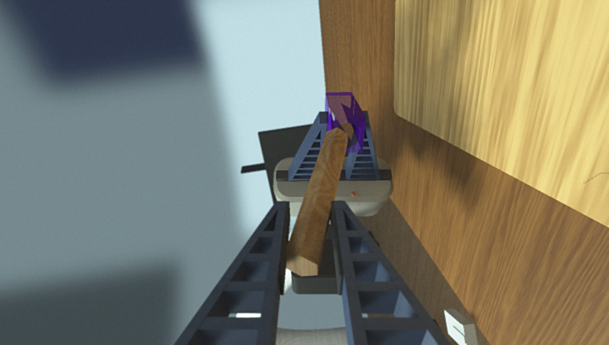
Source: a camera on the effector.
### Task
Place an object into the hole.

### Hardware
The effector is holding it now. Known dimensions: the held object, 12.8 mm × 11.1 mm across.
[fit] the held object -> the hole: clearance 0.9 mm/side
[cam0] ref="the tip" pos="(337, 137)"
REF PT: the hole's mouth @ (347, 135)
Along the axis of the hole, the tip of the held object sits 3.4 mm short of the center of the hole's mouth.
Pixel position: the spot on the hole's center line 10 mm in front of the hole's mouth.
(349, 143)
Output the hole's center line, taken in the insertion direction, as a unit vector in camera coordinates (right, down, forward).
[0.01, -0.51, 0.86]
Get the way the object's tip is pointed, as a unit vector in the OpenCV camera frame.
[0.25, -0.65, 0.72]
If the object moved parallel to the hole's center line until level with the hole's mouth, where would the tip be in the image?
(336, 135)
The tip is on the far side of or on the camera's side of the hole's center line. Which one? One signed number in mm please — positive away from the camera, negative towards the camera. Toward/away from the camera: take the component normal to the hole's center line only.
-2.0
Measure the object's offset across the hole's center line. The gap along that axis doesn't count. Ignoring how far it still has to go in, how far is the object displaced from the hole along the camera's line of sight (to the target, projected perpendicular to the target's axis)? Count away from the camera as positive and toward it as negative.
-2.0 mm
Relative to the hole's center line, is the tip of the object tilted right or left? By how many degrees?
Right, 16 deg
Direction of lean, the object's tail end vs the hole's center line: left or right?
Left
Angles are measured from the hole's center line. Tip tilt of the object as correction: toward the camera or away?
As correction, the tip should be tilted 6° away from the camera.
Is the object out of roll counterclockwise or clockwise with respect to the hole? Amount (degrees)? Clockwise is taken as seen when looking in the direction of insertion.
0 deg
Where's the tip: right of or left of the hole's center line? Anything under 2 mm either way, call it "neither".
Left
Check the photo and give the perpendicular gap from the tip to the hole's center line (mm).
5.8 mm
